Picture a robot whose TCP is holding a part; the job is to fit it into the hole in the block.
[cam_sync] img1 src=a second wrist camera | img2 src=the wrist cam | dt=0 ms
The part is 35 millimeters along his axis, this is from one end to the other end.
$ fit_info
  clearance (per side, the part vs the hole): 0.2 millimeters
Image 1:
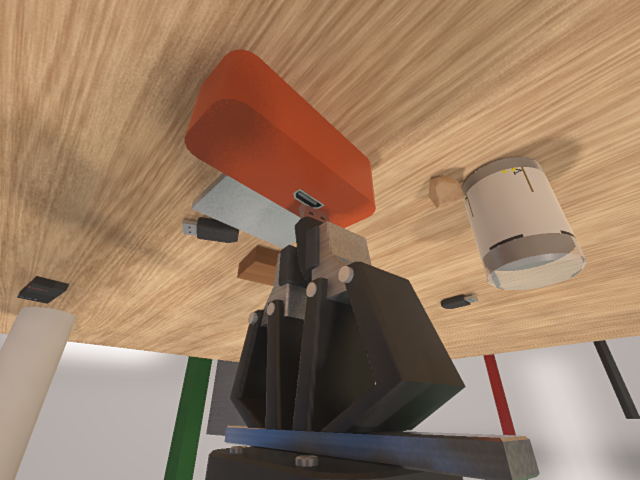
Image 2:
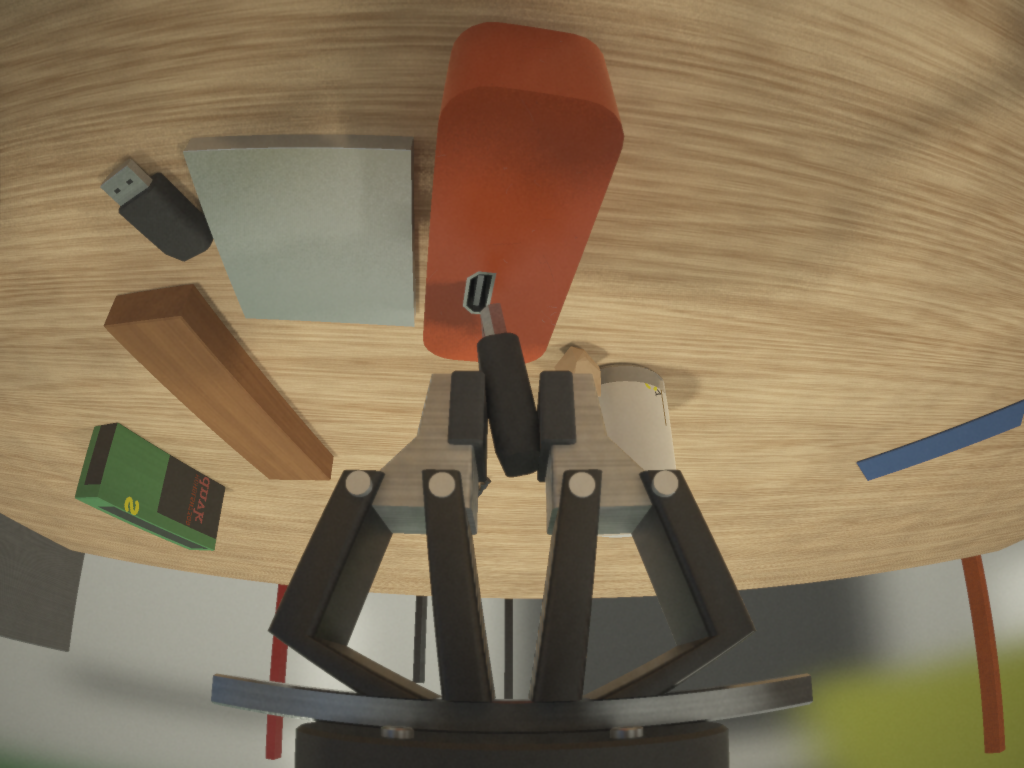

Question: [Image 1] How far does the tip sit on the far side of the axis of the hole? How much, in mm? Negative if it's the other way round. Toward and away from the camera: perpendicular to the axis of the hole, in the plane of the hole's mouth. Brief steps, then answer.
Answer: Image 1: tip at [312, 211], hole at [307, 200]
Image 2: tip at [490, 321], hole at [478, 293]
Let g be the gap along the axis, d the offset away from image 1's camera, and s the offset to the right in image 1
s ≈ 2.3 mm
In image 1 it looks 5.0 mm out along the axis: 0.79 g + 0.61 d - 0.01 s = 5.0
In image 2 it looks 3.1 mm across the axis (right is positive): -0.76 d + 0.65 s = 3.1
Solving: g = 8.0 mm, d = -2.1 mm
=> -2.1

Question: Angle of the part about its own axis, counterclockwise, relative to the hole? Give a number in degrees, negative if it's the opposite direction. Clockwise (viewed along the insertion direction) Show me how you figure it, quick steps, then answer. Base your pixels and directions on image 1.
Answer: Across its tip, its midline runs from [299, 206] to [325, 217]
Matched to the hole, that would run from [301, 204] to [323, 218]
So it's rolled about 9° counterclockwise
=> 9

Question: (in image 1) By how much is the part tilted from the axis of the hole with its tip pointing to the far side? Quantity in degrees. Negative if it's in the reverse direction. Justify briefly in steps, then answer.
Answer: Tip at [312, 211]
10 mm back along its center line: [315, 229]
If it were straight, that would be at [312, 231]
The difference has a component of 1.9 px to the near side
At about 1.26 px/mm, that's 1.9 / 1.26 = 1.5 mm
Its rear end leans asin(1.5 / 10) = 9° that way, so its tip points to the far side
=> 9

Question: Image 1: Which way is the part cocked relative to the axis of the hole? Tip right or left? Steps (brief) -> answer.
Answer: Tip at [312, 211]
10 mm back along its center line: [315, 229]
If it were straight, that would be at [312, 231]
The difference has a component of 3.2 px right
At about 2.39 px/mm, that's 3.2 / 2.39 = 1.3 mm
Its rear end leans asin(1.3 / 10) = 7° that way, so its tip points left
=> left

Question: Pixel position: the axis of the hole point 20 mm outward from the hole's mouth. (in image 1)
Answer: [306, 238]

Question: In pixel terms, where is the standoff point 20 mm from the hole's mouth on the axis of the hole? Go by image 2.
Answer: [475, 365]

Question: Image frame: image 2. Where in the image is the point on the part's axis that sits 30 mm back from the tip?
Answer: [517, 440]

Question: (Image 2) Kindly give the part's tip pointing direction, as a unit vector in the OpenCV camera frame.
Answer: [-0.20, -0.86, 0.47]

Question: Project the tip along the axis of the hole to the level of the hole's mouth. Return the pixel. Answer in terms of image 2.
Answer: [491, 295]

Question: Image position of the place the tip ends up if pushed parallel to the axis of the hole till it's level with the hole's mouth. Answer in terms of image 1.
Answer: [312, 197]

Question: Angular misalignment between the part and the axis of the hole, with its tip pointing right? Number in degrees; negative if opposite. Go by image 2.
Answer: -11

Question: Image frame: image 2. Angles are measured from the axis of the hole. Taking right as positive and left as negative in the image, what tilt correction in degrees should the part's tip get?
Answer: 11°

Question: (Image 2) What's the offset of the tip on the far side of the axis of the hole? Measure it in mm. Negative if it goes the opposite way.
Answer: 0.4

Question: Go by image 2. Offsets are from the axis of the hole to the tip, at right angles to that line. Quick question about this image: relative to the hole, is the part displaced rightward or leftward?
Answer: It's displaced rightward.

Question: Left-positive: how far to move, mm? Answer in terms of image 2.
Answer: 3.1 mm
